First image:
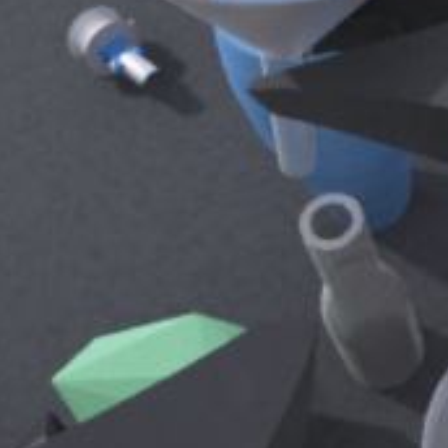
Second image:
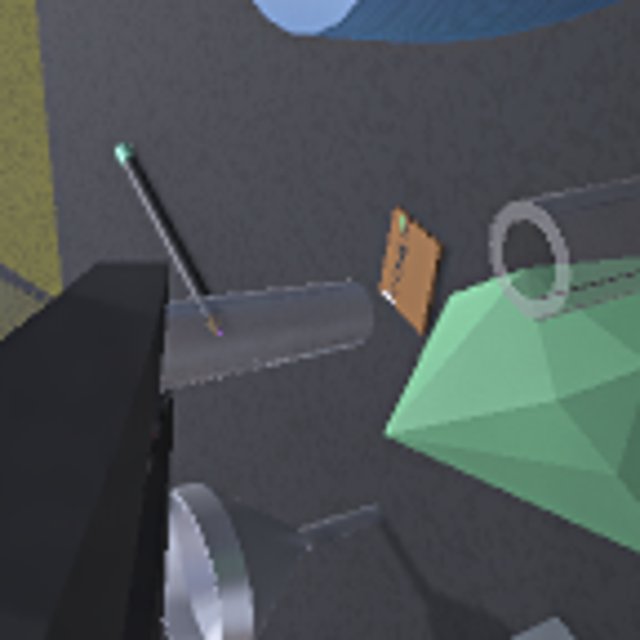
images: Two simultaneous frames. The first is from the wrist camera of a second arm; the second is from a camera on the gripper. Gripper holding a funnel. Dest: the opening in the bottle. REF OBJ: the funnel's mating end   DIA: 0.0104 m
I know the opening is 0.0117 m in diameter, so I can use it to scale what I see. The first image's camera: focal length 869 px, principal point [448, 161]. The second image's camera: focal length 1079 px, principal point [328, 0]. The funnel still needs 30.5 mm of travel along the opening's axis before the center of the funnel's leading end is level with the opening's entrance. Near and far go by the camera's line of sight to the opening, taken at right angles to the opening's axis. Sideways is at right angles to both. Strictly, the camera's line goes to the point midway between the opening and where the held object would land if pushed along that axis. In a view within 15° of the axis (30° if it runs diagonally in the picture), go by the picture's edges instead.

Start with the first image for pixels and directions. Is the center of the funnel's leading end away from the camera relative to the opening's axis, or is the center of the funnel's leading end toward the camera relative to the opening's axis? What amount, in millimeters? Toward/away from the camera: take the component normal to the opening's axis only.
0.8 mm toward
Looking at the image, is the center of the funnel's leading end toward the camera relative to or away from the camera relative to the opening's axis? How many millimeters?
0.8 mm toward
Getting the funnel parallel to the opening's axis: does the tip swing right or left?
right
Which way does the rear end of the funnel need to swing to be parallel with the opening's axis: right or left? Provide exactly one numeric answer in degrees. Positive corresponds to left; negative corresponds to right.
10
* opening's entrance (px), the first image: [331, 221]
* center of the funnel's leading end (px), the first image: [297, 163]
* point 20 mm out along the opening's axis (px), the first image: [314, 181]
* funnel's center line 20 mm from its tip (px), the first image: [291, 108]
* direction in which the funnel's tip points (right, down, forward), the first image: [-0.07, 0.61, 0.79]
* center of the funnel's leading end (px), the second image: [352, 312]
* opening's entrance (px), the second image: [528, 259]
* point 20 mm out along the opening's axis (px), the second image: [419, 285]
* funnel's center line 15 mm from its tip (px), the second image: [262, 328]
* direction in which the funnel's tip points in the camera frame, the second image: [0.76, 0.06, 0.64]
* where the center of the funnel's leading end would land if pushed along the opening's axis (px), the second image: [523, 271]
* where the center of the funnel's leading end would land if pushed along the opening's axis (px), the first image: [324, 226]
